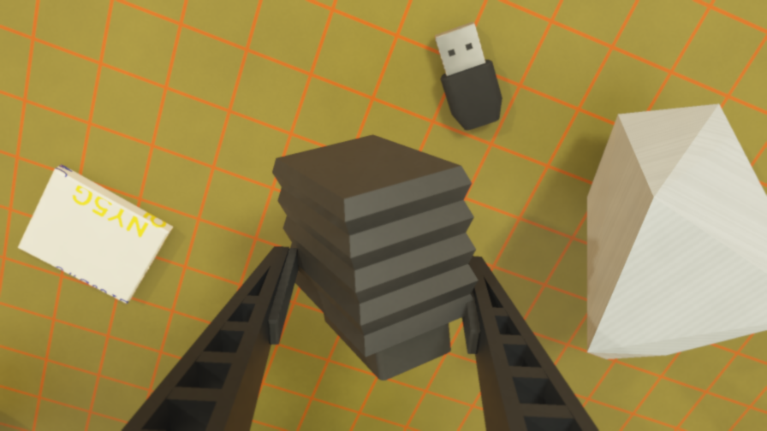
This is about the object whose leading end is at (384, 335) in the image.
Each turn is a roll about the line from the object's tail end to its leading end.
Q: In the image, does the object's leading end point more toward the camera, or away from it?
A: Away
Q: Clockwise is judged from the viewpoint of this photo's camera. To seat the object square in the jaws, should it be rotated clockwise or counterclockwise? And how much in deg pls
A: Clockwise, 29°
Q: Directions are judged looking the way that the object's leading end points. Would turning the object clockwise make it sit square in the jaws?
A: Yes
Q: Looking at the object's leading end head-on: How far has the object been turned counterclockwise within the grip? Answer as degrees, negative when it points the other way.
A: -29
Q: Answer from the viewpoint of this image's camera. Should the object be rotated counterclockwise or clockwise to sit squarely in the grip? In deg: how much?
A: Clockwise, 29°
